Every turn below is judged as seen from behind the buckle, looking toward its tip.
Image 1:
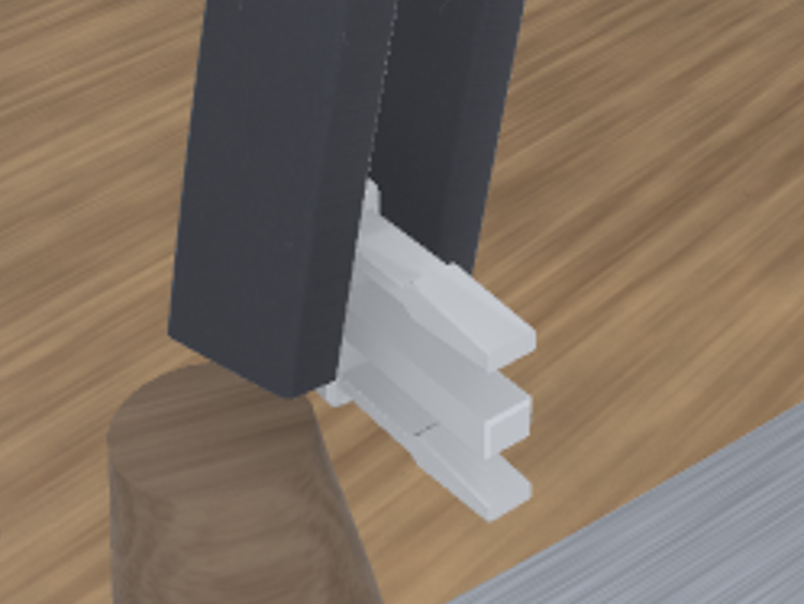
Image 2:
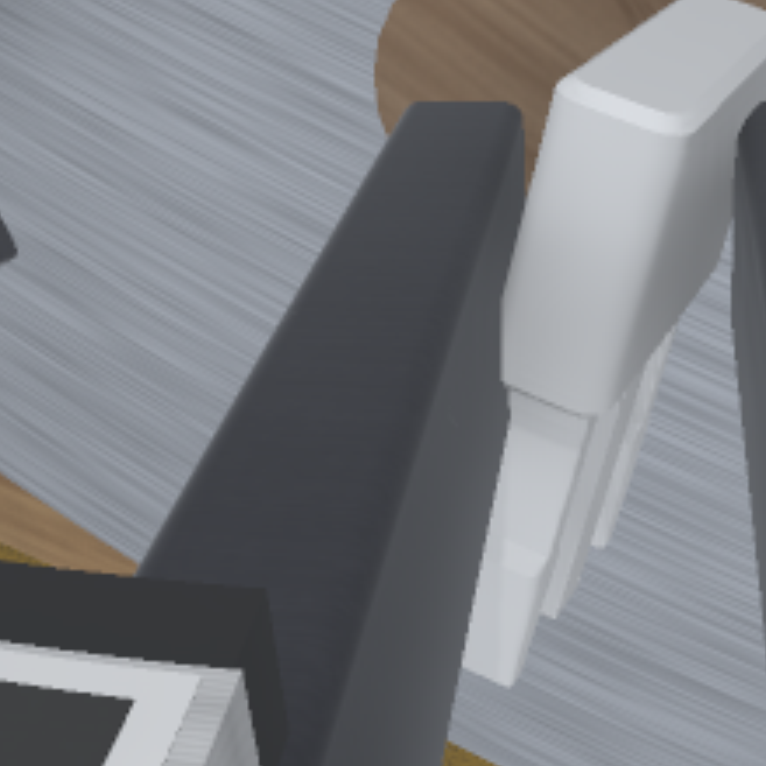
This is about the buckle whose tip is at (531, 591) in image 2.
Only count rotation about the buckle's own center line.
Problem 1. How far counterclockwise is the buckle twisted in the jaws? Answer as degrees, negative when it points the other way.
-18
